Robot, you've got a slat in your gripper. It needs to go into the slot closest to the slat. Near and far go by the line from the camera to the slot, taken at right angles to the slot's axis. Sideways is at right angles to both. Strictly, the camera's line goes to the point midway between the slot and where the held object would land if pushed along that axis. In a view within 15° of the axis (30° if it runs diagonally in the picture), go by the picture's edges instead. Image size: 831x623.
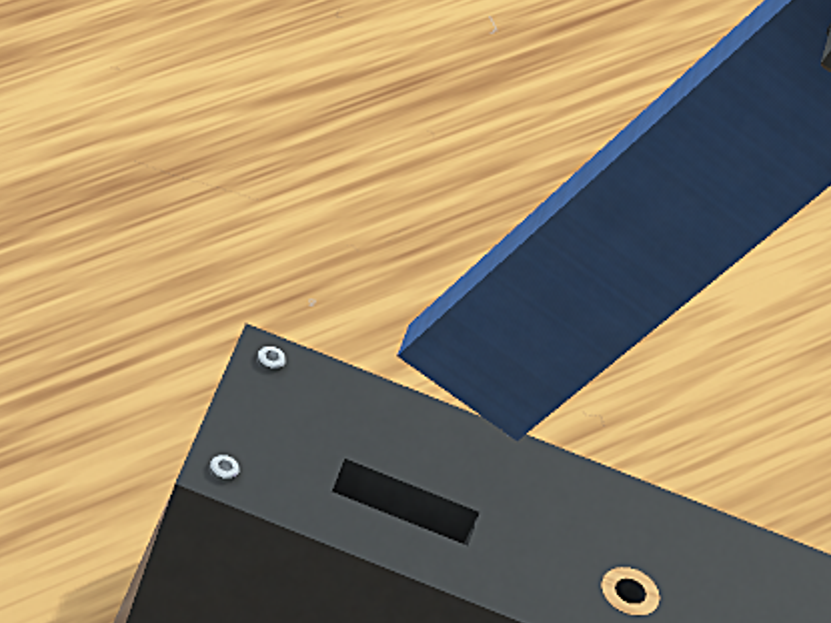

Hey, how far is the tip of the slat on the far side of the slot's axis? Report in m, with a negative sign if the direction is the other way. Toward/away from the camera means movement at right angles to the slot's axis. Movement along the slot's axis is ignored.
-0.0045

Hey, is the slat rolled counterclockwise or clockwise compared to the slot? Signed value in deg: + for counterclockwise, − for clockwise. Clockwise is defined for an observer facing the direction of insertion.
0

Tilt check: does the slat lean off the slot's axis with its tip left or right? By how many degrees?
19° left

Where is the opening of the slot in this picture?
[405, 501]

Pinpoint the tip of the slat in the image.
[462, 383]

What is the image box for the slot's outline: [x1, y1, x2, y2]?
[331, 458, 479, 546]

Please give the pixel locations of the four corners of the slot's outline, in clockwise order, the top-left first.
[344, 458], [479, 512], [468, 546], [331, 491]

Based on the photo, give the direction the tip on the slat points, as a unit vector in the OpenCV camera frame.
[-0.48, 0.45, 0.76]

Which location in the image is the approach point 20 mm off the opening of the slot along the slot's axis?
[448, 409]

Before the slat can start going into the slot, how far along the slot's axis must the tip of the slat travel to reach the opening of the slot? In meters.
0.0298 m

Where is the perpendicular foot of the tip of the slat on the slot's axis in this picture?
[470, 360]

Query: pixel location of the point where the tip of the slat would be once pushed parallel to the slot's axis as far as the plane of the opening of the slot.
[397, 524]

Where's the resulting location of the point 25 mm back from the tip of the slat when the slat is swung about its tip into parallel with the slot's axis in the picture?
[522, 251]

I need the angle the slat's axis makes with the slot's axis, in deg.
19
